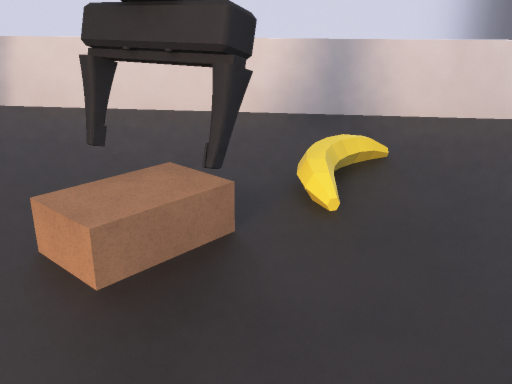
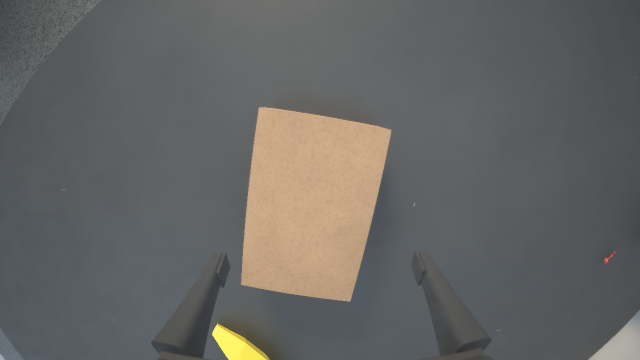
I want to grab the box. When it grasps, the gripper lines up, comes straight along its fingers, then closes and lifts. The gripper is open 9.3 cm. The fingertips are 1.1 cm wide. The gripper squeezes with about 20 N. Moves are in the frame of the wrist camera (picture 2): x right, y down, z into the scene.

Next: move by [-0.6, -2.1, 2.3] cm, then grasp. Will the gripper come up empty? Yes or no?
No

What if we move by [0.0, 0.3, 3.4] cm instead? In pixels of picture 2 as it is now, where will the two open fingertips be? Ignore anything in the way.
[245, 250] and [395, 248]

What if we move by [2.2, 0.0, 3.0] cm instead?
[278, 247] and [430, 243]

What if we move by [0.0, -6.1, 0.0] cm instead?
[226, 139] and [414, 137]

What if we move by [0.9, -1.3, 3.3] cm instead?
[257, 225] and [410, 223]

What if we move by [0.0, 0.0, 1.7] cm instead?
[237, 251] and [403, 250]

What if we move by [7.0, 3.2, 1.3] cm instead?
[362, 309] and [502, 291]

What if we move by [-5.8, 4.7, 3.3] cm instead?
[171, 305] and [302, 315]
